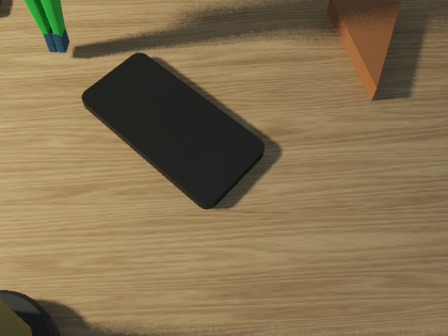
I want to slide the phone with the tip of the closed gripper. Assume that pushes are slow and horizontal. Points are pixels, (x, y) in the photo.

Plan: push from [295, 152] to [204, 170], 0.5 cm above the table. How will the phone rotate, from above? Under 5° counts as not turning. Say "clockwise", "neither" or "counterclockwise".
clockwise
